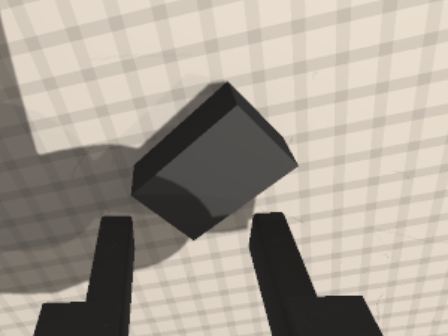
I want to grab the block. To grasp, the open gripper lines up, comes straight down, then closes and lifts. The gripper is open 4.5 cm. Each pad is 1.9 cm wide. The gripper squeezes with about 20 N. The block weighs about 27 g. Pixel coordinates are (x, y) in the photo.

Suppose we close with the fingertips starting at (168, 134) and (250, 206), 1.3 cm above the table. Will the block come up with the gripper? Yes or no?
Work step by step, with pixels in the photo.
Way in: clear.
The fingers overlap it by 0.6 cm from their tips.
Width at the pads: 3.1 cm
Once gripped, the pads press on it head-on.
Weight: about 27 g
Center of mass: (209, 165), 0.0 cm horizontally from the middle of where it's gripped
The pads can hold that.
Answer: Yes
